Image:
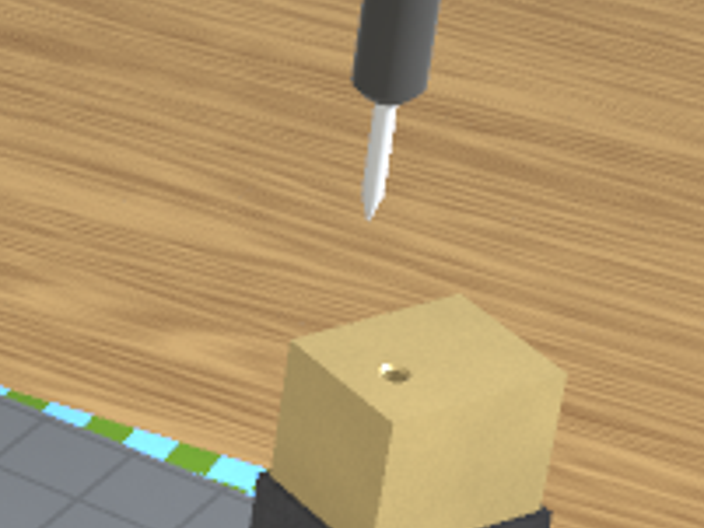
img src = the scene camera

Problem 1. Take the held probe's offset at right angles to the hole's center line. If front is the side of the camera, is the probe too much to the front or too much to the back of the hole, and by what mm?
Too much to the back, 6.9 mm.

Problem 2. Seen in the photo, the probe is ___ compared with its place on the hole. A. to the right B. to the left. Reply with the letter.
B
